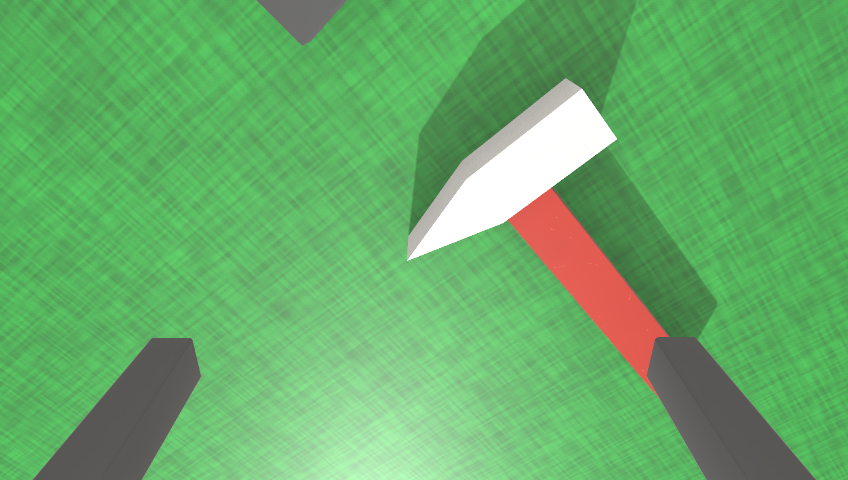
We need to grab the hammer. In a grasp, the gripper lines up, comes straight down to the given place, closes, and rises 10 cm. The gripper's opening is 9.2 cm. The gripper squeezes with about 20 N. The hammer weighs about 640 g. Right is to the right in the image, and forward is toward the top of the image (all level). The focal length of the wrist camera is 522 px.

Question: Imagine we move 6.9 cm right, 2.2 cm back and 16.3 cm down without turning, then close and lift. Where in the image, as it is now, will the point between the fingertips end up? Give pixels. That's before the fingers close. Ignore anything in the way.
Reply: (560, 186)

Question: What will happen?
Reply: A finger hits the hammer on the way in.

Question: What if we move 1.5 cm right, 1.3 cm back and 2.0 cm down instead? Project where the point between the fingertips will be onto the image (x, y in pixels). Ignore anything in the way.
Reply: (485, 349)

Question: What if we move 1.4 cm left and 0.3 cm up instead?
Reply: (351, 370)

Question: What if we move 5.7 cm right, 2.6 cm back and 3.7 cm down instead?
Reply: (620, 349)

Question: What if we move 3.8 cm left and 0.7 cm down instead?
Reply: (245, 338)

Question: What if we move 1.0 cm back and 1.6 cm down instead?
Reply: (423, 347)
